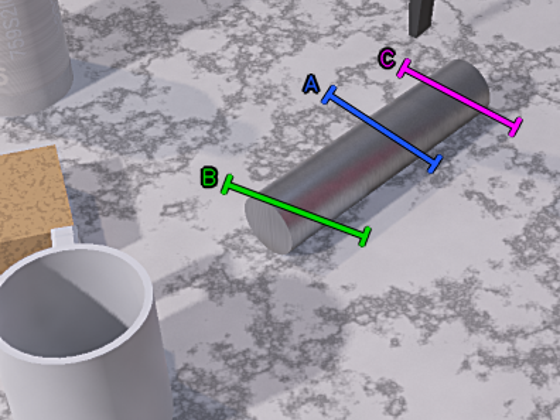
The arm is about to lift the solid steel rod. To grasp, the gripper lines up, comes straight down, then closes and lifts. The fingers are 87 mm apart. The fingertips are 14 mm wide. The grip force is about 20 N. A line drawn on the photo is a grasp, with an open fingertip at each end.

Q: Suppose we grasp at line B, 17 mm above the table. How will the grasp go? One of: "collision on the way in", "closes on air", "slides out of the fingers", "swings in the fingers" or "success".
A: swings in the fingers
